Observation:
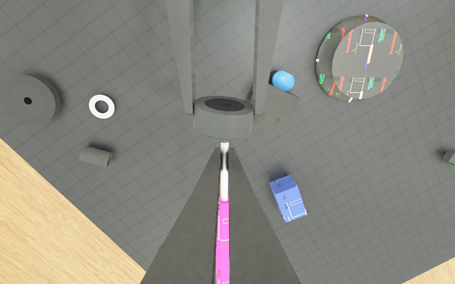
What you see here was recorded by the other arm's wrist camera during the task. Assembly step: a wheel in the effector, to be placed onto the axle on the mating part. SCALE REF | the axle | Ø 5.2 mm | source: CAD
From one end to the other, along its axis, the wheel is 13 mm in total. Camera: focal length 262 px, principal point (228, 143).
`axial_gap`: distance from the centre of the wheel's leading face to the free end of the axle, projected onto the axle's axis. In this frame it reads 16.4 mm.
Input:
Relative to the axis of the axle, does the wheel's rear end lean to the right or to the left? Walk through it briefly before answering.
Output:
Leading end at (222, 127)
10 mm back along its center line: (224, 109)
If it were straight, that would be at (222, 108)
The difference has a component of 1.9 px to the right
At about 2.0 px/mm, that's 1.9 / 2.0 = 1.0 mm
Its rear end leans asin(1.0 / 10) = 6° that way, so its leading end points to the left
Answer: right
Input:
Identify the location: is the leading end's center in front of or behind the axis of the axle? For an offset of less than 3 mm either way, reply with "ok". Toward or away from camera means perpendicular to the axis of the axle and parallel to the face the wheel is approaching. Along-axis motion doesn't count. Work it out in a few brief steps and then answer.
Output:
Leading end at (222, 127), axle at (224, 141)
Gap along the axis ≈ 16.4 mm
Pushed straight on, it lands at (222, 157)
Its miss has a component of 15.5 px toward the viewer
Scale that way ≈ 0.6 px/mm
Offset = 15.5 / 0.6 = 25.8 mm
Answer: in front
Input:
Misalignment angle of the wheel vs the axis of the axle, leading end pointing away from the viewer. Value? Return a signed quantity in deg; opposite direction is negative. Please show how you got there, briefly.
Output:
If it were straight, the wheel would be seen about 74° from end-on
It's seen about 67° from end-on
Its rear end leans 74 - 67 = 7° toward the viewer, so its leading end points away from the viewer
Answer: 7
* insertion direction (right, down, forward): [-0.01, 0.94, 0.33]
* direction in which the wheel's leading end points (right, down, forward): [-0.11, 0.89, 0.44]
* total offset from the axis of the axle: 25.7 mm
